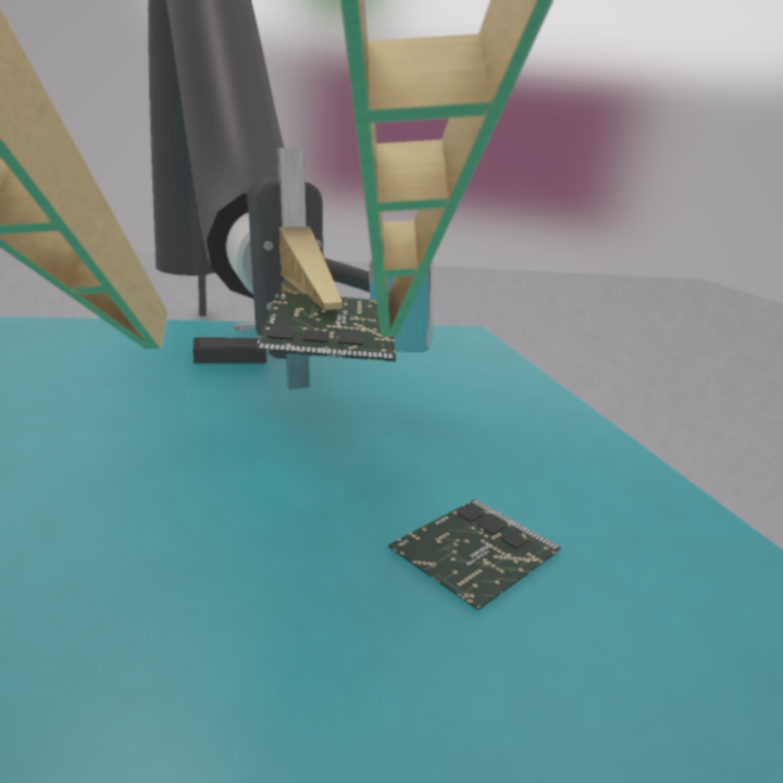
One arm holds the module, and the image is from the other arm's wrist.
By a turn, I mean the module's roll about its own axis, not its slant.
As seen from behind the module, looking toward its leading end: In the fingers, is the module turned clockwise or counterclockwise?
Counterclockwise
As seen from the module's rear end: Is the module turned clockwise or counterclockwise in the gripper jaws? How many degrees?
4.2° counterclockwise
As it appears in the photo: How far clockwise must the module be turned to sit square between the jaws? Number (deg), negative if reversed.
-4.2
